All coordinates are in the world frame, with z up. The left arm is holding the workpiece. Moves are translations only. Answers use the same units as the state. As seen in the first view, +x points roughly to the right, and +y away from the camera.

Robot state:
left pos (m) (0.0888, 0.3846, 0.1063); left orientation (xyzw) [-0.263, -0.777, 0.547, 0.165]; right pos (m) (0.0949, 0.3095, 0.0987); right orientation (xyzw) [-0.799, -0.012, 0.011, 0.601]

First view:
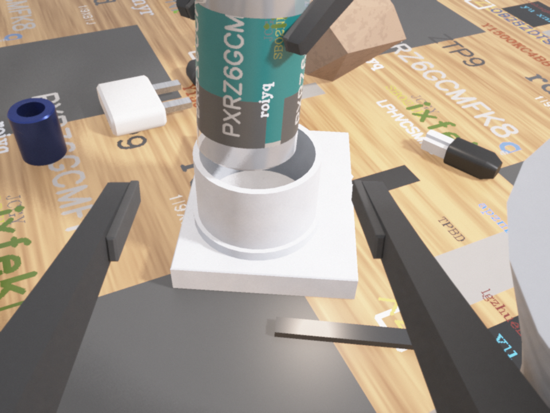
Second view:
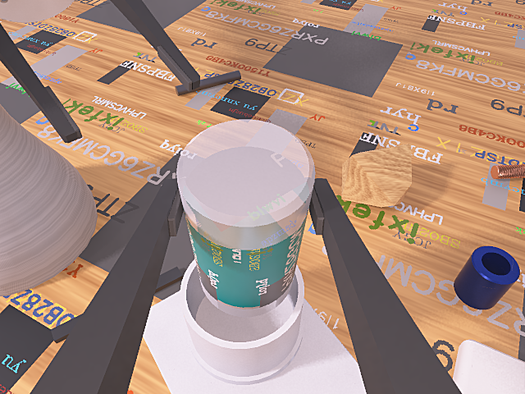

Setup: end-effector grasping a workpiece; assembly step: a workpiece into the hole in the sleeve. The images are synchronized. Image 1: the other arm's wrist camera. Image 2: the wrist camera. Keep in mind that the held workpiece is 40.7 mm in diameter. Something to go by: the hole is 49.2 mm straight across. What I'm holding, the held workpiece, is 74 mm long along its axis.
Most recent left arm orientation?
[-0.263, -0.777, 0.547, 0.165]

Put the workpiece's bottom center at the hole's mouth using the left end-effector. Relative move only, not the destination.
(0.0045, 0.0025, -0.0040)
